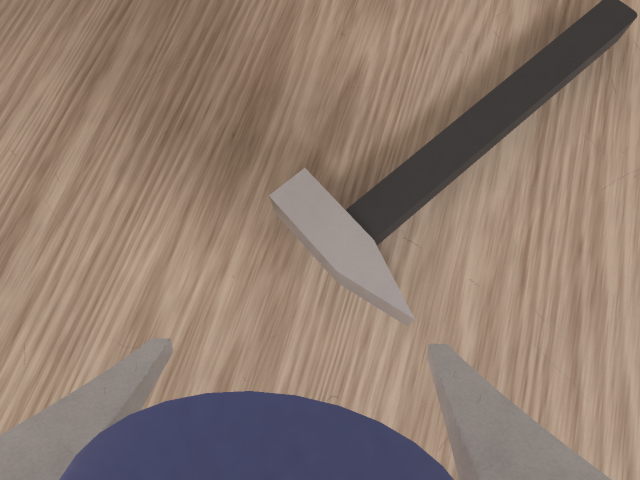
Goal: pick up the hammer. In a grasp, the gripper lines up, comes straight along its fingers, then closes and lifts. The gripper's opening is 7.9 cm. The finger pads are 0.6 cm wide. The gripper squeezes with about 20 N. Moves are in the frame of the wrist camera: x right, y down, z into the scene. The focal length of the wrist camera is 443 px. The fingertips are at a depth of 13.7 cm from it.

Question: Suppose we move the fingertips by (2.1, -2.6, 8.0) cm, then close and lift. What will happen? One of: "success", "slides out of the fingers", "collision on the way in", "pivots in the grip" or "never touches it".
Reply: success
